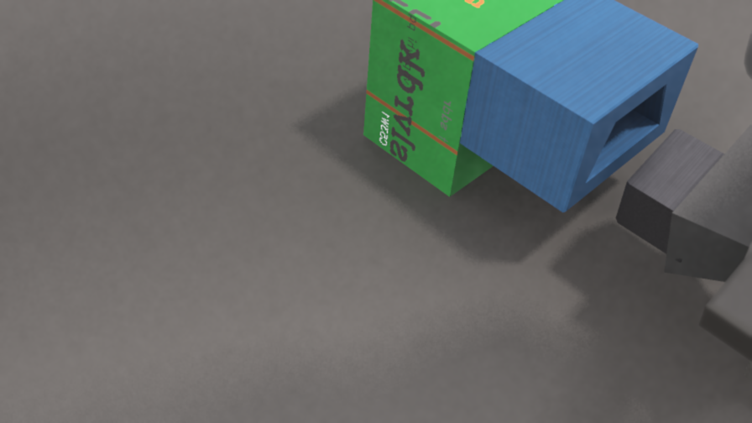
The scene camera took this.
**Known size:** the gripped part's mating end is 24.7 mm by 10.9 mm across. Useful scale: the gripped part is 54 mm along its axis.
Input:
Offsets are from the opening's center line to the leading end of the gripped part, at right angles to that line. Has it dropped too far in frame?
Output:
Yes
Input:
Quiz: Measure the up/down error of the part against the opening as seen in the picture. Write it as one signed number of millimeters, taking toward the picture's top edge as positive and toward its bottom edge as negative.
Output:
-5.3 mm
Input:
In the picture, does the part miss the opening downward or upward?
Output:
It misses downward in the picture.
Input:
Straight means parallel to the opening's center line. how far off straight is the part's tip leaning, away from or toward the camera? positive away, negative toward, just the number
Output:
+2°
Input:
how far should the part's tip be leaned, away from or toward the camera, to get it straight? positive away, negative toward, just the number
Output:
-2°
